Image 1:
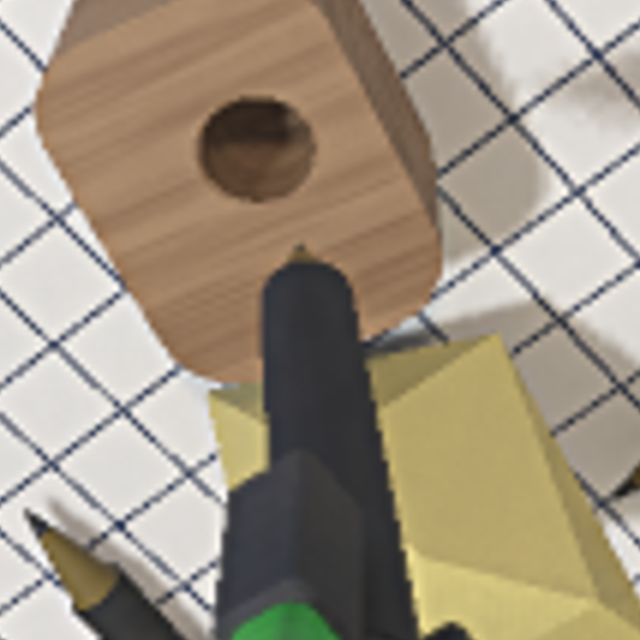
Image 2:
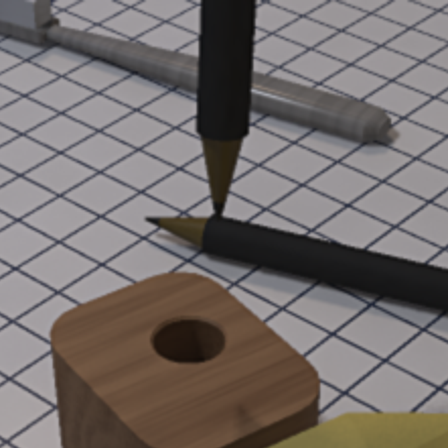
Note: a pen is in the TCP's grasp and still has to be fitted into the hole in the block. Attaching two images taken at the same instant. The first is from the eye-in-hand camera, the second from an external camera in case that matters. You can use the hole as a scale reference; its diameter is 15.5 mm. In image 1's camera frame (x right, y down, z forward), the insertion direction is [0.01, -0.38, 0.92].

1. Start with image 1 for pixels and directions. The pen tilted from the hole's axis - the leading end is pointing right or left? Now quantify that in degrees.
Left, 3°
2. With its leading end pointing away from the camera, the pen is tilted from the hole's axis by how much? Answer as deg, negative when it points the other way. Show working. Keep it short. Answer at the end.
Leading end at (299, 247)
50 mm back along its center line: (322, 430)
If it were straight, that would be at (282, 509)
The difference has a component of 77.0 px closer to the camera
At about 9.11 px/mm, that's 77.0 / 9.11 = 8.5 mm
Its back end leans asin(8.5 / 50) = 10° that way, so its leading end points farther from the camera
=> 10
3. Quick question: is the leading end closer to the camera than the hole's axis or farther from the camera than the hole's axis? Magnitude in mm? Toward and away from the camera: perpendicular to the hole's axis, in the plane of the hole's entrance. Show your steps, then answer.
Image 1: leading end at (299, 247), hole at (257, 152)
Image 2: leading end at (218, 221), hole at (189, 339)
Let g be the gap along the axis, d the offset away from image 1's camera, and s the offset to the right in image 1
s ≈ 6.4 mm
In image 1 it looks 10.5 mm out along the axis: 0.44 g + 0.9 d - 0.03 s = 10.5
In image 2 it looks 23.3 mm out along the axis: 0.79 g - 0.61 d + 0.01 s = 23.3
Solving: g = 28.0 mm, d = -1.8 mm
=> Closer, 1.8 mm
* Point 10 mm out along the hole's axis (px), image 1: (253, 186)
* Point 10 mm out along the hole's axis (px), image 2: (188, 300)
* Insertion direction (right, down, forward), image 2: [0.01, 0.72, 0.69]
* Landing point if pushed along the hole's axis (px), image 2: (218, 332)
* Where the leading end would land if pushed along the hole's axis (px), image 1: (306, 144)
